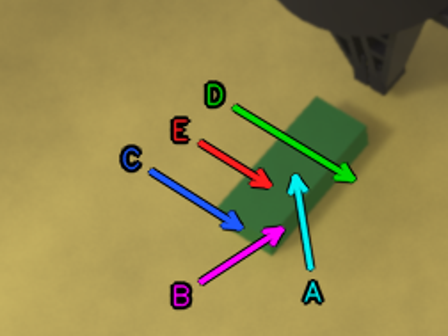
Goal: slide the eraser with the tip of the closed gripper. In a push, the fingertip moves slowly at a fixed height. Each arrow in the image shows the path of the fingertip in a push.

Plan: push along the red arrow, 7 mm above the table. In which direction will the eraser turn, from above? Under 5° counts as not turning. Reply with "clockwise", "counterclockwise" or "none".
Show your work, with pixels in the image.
The push goes from [201, 143] to [268, 184].
In the image, it goes mostly right.
The center of mass is at [294, 174].
The push's line passes below the center of mass.
Pushing right, below the center of mass, turns it counterclockwise.
Answer: counterclockwise
